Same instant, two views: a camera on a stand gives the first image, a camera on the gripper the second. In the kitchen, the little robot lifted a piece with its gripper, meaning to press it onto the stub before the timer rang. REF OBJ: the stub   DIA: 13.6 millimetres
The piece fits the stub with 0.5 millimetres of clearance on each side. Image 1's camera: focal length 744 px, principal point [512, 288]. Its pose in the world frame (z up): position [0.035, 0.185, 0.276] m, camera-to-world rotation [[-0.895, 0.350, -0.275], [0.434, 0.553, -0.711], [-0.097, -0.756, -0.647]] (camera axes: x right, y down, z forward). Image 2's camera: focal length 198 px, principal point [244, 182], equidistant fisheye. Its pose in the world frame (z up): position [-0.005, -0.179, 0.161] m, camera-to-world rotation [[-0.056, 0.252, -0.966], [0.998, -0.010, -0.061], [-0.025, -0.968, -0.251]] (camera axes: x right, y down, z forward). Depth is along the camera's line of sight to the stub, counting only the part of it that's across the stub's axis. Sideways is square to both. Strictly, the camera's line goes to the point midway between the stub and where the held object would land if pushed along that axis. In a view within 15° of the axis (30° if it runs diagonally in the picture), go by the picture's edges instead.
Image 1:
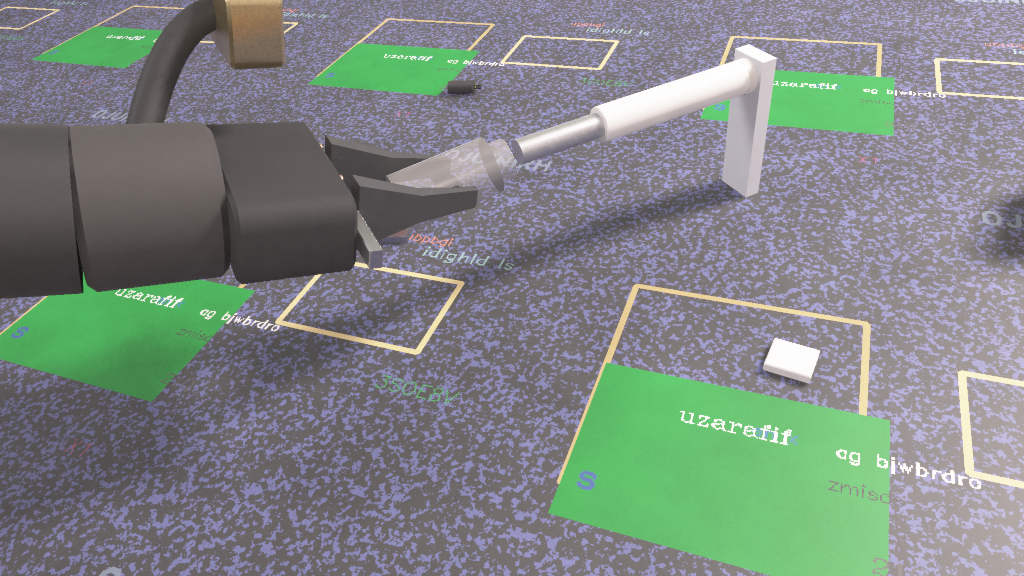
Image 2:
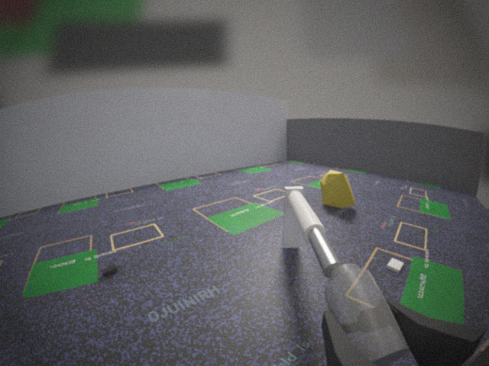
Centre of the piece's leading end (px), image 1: [508, 157]
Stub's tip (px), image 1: [517, 152]
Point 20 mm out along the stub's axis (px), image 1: [483, 163]
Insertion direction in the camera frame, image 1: [0.90, -0.35, 0.27]
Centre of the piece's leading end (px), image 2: [343, 275]
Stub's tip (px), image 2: [333, 270]
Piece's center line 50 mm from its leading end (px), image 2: [371, 345]
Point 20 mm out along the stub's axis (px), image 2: [343, 291]
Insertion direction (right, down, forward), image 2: [0.06, -0.25, 0.97]
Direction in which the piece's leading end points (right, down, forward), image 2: [0.07, -0.34, 0.94]
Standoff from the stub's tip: 0.0075 m
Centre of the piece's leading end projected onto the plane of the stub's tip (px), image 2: [339, 268]
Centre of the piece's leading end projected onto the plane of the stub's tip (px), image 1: [521, 153]

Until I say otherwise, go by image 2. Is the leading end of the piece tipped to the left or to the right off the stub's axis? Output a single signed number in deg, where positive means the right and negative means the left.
4

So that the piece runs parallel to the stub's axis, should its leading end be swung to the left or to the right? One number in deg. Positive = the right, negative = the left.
-4

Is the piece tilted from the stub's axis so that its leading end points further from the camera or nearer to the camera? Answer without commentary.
Nearer

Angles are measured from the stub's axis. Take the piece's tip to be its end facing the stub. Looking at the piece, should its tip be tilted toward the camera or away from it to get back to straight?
away

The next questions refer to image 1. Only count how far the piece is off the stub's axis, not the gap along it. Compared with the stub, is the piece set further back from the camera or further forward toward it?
Further forward
